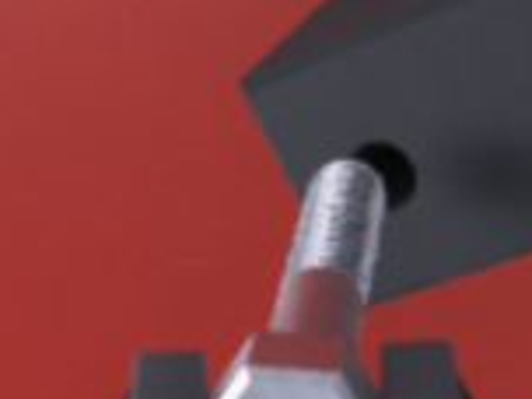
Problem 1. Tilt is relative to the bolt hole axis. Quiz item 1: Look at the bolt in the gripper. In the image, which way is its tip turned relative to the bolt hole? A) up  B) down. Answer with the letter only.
B
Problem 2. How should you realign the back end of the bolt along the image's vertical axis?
Tilt it down
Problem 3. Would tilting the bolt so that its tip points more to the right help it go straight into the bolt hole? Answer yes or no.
yes
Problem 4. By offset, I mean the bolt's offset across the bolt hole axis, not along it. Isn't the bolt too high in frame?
Yes
